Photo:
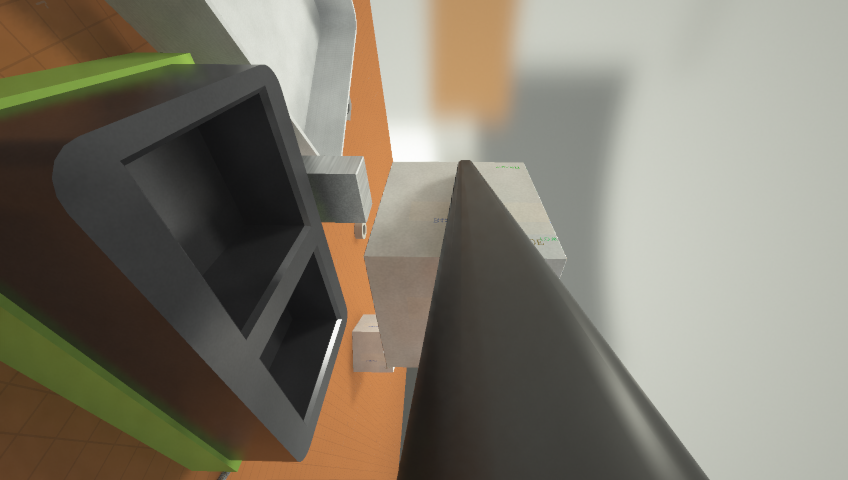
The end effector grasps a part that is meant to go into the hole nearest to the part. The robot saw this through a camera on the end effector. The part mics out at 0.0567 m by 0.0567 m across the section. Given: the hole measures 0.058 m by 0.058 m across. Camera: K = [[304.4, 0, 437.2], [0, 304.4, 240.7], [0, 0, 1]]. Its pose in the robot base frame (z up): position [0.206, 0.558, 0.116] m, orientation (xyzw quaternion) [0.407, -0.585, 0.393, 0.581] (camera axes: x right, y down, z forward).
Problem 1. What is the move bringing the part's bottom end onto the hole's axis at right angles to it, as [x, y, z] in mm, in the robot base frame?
[23.3, 8.7, 0.0]
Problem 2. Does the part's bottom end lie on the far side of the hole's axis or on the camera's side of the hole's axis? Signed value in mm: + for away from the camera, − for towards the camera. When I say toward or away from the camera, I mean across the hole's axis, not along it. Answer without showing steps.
+16.3
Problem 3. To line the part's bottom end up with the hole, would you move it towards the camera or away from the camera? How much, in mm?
towards, 16.3 mm
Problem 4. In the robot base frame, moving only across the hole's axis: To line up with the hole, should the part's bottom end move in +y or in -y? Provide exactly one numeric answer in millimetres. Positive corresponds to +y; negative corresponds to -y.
+8.7
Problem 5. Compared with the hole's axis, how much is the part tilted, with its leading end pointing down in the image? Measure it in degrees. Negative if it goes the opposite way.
0
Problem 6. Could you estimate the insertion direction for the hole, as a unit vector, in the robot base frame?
[0.00, 0.00, -1.00]
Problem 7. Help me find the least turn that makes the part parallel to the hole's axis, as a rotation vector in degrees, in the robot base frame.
[0, 0, 0]
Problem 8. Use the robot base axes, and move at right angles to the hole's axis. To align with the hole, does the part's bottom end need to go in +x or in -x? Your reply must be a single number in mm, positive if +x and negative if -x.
+23.3
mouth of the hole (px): (256, 207)
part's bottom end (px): (389, 260)
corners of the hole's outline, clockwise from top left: (134, 165), (264, 92), (308, 225), (246, 331)
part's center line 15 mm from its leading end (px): (427, 261)
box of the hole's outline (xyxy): [134, 92, 308, 331]
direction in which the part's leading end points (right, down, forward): [-1.00, -0.01, 0.02]
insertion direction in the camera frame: [-1.00, -0.01, 0.02]
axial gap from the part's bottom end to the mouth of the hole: 42.7 mm
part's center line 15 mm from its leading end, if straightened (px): (427, 261)
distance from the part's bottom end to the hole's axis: 24.8 mm
